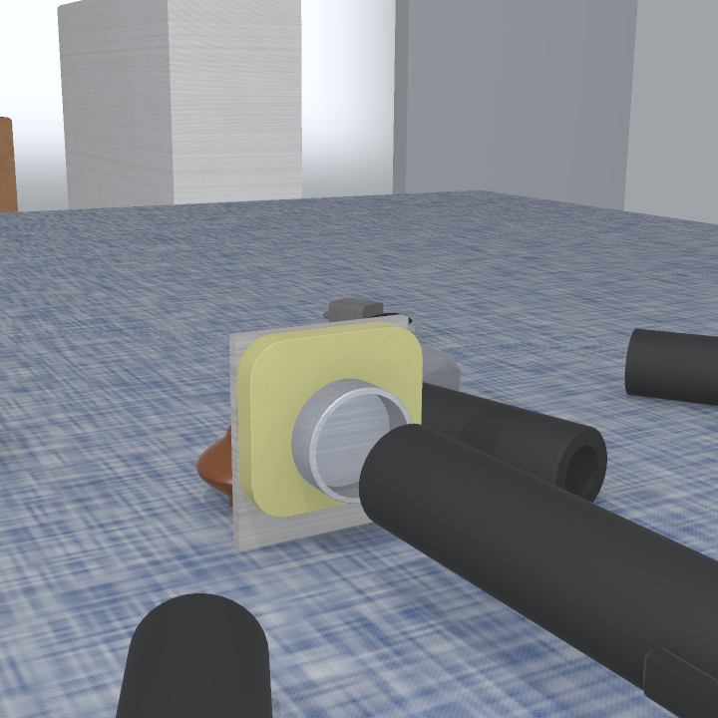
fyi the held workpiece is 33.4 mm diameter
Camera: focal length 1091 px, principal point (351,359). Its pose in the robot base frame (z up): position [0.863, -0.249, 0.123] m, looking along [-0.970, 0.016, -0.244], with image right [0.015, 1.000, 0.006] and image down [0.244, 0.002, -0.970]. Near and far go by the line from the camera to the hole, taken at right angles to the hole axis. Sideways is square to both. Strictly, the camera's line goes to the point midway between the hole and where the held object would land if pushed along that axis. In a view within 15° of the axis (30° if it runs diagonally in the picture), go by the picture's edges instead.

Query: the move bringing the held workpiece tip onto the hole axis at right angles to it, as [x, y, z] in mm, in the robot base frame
[0.5, -1.0, 3.1]
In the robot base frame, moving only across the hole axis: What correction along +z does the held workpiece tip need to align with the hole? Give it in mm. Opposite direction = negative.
+3.1
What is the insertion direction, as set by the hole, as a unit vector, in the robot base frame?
[-0.87, -0.49, 0.00]
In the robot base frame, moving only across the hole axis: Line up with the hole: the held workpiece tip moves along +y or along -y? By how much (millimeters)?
-y, 1.0 mm
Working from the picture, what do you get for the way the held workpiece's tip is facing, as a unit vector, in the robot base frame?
[-0.85, -0.53, 0.02]
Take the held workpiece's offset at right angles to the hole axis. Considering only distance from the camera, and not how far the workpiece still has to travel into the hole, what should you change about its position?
Move it closer to the camera
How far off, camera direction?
2.7 mm too far from the camera.
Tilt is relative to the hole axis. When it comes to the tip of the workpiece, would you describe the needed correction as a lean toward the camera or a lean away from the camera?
Away
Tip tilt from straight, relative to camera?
3° toward the camera.
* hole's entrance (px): (363,446)
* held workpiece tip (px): (404,476)
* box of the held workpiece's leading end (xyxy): [359, 423, 448, 528]
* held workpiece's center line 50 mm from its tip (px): (514,535)
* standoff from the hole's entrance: 22.7 mm
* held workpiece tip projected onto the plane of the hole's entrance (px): (366,455)
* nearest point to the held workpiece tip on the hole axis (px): (401,467)
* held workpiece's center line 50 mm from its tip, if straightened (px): (507,533)
